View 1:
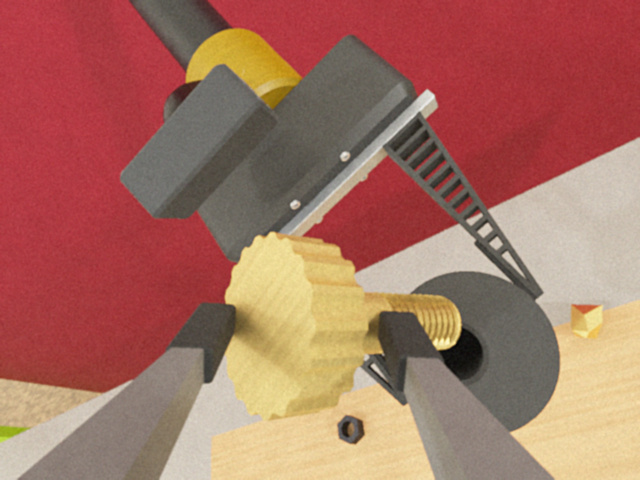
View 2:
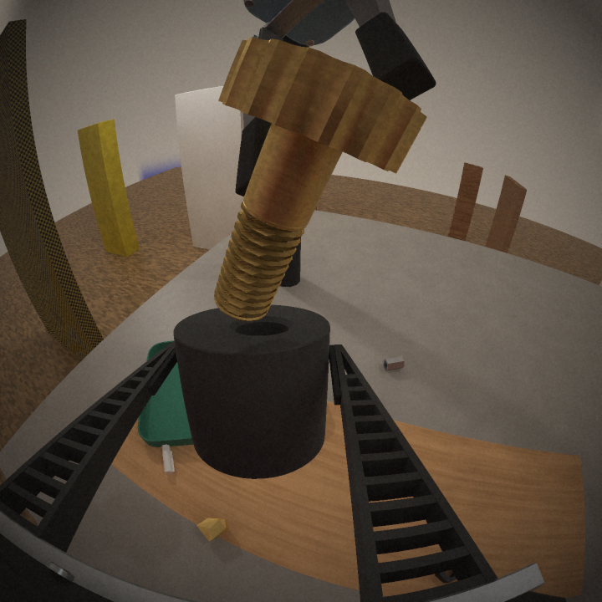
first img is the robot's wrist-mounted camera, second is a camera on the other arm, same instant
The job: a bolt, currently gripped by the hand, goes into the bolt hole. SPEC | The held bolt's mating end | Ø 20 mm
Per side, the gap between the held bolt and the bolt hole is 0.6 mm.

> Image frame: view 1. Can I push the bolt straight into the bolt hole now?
Not yet. Tilt the bolt's back end 33° to the right and 2° toward the bottom of the picture, pivoting on its tip. Shift the bolt 4 mm to the right and 13 mm toward the bottom of the picture. Then push it straight in.
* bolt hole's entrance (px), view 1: (454, 353)
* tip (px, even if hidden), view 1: (439, 322)
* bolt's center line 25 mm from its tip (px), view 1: (392, 322)
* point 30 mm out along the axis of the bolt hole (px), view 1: (451, 366)
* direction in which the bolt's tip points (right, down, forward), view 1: [0.80, 0.12, 0.59]
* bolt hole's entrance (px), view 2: (261, 324)
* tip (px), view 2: (241, 302)
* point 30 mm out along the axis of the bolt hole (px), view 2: (259, 247)
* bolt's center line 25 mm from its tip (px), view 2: (264, 240)
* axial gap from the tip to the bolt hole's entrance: 12 mm
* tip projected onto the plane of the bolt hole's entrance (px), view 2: (242, 335)
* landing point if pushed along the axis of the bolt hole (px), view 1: (441, 320)
